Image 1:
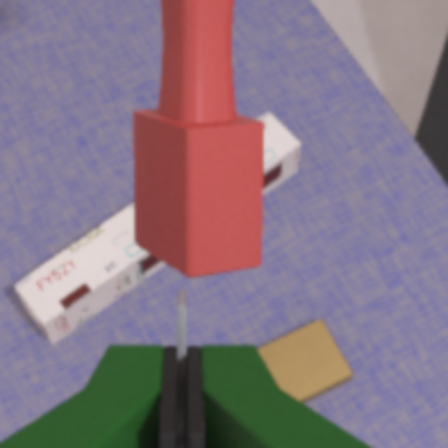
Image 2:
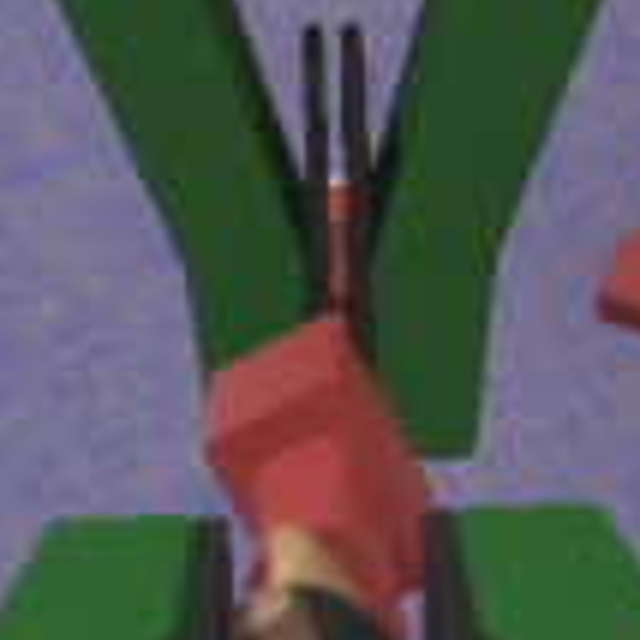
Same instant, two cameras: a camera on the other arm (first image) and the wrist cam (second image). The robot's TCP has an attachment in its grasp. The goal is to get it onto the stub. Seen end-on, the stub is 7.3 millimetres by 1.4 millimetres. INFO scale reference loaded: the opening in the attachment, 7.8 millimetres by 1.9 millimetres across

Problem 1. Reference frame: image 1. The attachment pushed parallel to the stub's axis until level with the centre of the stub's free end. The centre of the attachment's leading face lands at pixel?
[195, 316]
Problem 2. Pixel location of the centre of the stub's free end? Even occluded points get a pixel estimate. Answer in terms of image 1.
[181, 297]
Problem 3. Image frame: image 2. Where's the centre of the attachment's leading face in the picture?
[322, 434]
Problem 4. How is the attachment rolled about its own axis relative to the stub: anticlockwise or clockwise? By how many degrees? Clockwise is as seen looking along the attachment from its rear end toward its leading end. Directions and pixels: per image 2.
anticlockwise, 27°
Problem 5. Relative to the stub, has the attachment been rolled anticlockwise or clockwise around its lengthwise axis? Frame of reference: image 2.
anticlockwise
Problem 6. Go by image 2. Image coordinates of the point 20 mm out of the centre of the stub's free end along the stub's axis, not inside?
[351, 574]
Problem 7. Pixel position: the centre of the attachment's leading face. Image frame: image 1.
[195, 255]
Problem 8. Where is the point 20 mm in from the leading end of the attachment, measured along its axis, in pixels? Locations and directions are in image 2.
[324, 515]
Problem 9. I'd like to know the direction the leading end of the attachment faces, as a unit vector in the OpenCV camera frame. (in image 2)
[0.01, -0.23, 0.97]
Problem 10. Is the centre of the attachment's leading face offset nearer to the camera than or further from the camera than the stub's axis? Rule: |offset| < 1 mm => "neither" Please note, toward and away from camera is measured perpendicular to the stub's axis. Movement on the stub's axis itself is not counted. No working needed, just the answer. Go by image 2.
nearer
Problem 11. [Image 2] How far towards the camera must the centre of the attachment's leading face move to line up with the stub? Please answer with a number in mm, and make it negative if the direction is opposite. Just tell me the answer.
-8
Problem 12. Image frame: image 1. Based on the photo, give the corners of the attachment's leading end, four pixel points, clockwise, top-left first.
[132, 244], [202, 234], [263, 267], [188, 279]
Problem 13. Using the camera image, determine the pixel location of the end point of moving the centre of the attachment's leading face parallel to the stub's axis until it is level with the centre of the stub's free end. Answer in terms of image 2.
[321, 403]
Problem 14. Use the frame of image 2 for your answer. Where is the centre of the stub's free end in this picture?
[347, 492]
